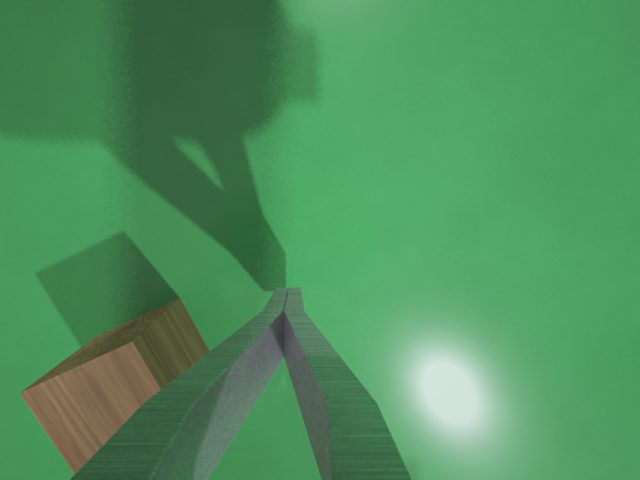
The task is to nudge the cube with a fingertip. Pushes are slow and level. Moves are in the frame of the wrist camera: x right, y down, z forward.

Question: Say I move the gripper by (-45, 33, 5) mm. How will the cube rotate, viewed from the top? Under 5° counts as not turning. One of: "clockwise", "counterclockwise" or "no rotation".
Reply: clockwise

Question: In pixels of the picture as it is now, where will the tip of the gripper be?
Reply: (178, 386)

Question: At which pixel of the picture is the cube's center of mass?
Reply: (138, 384)

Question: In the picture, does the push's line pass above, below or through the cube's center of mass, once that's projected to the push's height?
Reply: Below it

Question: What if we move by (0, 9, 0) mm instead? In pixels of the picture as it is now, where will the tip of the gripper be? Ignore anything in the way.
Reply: (288, 331)

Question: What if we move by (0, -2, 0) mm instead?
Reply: (288, 303)
